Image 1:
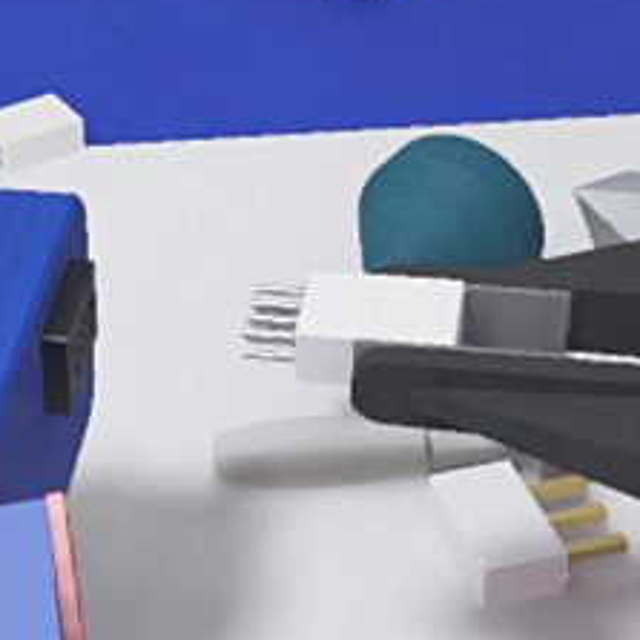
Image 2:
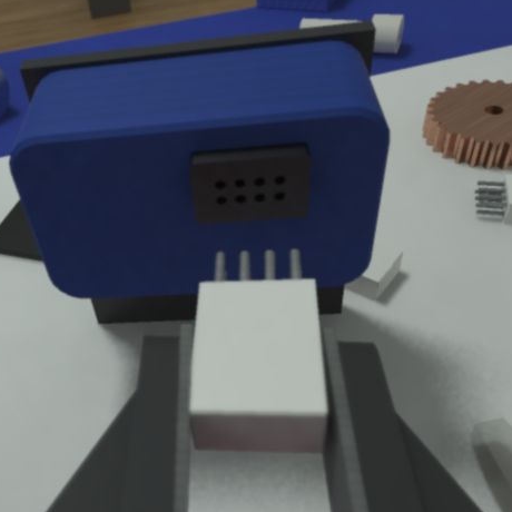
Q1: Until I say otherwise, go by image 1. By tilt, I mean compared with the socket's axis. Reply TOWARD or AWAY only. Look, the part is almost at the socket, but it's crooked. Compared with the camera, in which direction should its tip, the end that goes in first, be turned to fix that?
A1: TOWARD

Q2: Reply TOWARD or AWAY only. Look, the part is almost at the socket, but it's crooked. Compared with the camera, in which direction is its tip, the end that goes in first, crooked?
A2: AWAY

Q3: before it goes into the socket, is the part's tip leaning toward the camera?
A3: no

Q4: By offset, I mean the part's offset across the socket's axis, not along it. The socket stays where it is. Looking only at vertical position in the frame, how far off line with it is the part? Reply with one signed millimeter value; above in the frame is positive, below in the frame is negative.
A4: +4.1 mm

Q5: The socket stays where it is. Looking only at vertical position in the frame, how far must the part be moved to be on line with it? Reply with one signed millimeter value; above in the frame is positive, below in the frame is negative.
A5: -4.1 mm

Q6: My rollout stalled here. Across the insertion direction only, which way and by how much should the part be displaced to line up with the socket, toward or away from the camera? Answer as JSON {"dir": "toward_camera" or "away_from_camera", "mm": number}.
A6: {"dir": "away_from_camera", "mm": 2.9}
